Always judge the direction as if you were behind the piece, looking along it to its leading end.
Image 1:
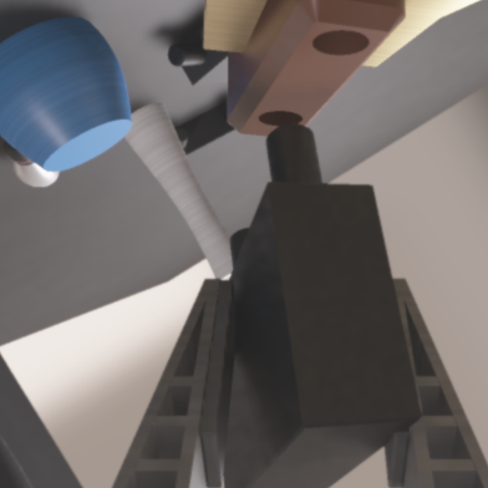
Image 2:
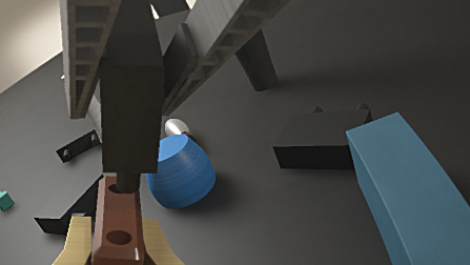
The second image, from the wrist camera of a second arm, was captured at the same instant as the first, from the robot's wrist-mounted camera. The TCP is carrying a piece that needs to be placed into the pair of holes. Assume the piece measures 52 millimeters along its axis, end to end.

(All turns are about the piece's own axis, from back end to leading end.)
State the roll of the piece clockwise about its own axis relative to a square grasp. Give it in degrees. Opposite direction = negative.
+15
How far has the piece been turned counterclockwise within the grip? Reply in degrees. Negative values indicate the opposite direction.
-15
